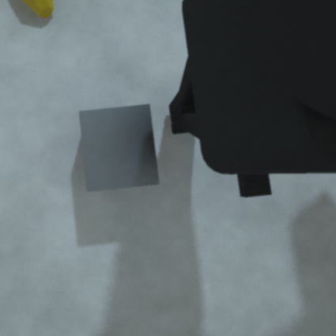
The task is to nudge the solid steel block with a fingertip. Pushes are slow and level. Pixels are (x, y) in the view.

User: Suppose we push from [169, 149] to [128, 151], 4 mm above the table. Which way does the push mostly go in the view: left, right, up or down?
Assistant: left

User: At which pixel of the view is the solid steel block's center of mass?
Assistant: [117, 150]

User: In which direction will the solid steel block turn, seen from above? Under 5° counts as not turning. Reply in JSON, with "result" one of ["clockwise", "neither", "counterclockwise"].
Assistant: {"result": "neither"}
